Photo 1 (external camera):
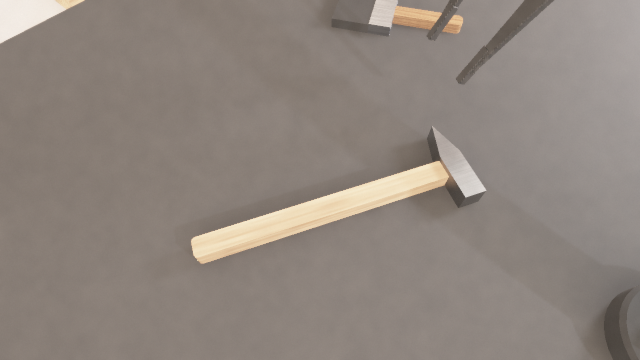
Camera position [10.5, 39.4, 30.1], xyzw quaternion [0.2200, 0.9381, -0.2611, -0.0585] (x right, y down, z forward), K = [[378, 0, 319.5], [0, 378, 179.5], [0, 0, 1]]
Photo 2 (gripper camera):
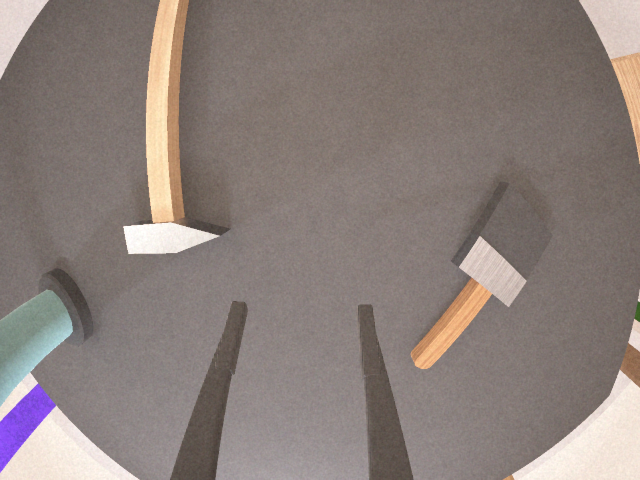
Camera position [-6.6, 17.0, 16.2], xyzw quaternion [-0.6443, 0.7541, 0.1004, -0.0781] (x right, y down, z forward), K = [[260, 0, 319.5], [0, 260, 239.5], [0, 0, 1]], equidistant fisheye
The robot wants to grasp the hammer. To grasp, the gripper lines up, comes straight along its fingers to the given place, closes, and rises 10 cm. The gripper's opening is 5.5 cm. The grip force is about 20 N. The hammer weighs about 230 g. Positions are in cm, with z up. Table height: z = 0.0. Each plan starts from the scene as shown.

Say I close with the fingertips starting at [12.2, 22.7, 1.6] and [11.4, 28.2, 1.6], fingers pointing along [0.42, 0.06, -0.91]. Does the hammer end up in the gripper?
No.

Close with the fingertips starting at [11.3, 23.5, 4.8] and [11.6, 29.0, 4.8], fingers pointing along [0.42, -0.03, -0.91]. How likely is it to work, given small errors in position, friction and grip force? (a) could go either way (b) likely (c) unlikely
c
